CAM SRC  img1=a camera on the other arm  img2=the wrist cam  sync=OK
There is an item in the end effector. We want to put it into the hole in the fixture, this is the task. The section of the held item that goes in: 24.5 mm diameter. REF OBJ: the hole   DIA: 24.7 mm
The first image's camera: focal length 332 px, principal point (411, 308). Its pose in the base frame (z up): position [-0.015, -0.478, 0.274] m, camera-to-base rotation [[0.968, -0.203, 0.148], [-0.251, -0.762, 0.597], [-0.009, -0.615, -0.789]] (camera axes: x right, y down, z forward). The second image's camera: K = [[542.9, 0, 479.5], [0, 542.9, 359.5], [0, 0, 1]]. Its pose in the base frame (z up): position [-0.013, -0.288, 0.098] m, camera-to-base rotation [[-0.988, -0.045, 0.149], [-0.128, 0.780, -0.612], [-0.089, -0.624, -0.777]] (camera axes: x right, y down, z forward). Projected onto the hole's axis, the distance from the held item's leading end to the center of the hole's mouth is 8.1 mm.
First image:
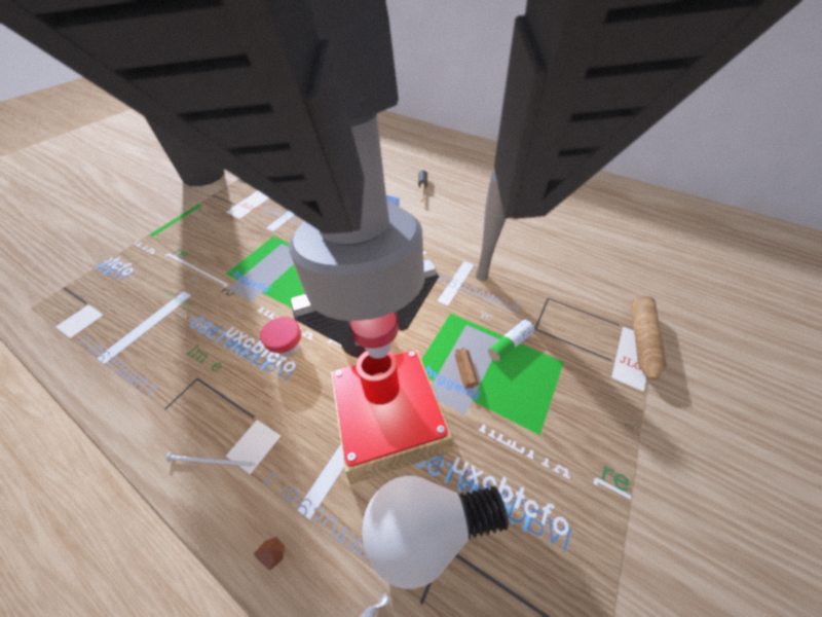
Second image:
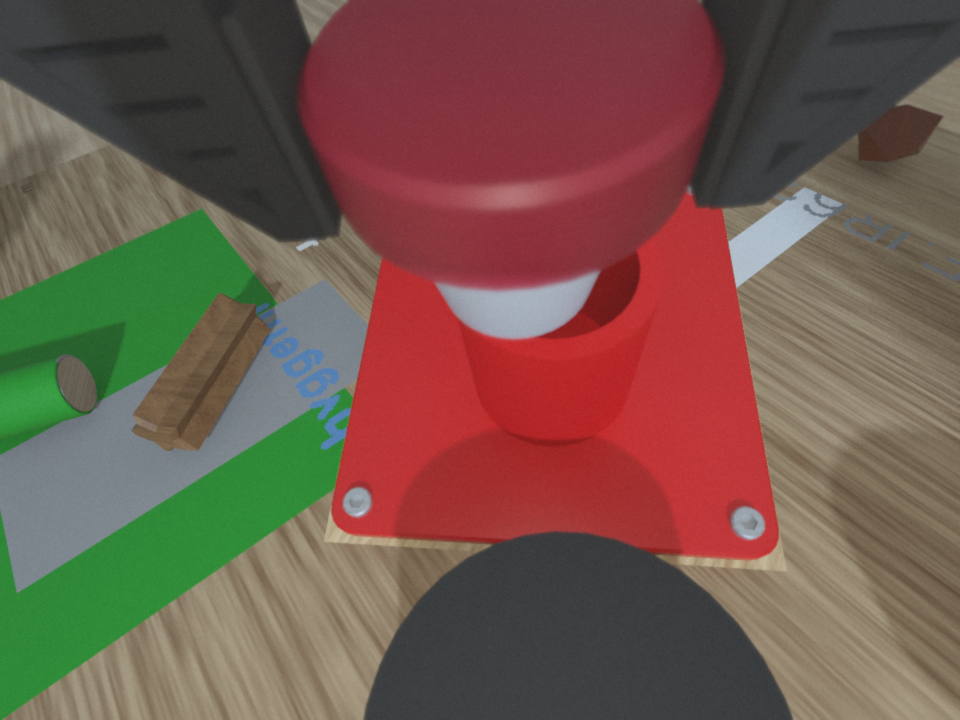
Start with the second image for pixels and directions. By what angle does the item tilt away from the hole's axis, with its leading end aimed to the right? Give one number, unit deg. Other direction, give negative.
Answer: -1
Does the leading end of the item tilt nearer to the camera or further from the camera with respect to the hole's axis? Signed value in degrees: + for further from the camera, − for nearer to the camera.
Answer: -1
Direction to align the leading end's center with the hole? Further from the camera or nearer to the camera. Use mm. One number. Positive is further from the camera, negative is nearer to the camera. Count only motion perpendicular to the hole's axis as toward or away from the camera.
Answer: 7
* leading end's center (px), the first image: (379, 348)
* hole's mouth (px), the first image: (376, 363)
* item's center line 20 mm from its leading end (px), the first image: (375, 330)
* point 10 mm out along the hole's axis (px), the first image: (374, 355)
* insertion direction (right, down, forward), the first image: [0.06, 0.74, 0.67]
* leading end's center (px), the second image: (516, 274)
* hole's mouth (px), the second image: (553, 266)
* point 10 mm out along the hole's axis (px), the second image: (555, 218)
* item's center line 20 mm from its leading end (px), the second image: (508, 145)
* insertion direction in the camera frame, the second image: [0.10, 0.47, 0.87]
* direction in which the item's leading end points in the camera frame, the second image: [0.09, 0.48, 0.87]
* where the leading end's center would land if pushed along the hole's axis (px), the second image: (518, 309)
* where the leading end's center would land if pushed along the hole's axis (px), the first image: (380, 354)
